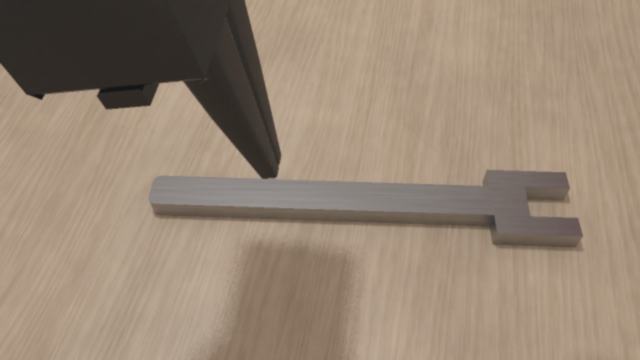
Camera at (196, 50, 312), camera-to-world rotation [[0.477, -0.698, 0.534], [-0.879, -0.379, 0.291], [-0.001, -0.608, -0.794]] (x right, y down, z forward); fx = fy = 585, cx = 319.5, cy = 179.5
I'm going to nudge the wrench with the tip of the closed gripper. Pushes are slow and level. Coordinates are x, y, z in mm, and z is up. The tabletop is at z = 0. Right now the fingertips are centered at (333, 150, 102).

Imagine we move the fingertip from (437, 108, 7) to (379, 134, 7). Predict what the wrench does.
It slides along with almost no turn.
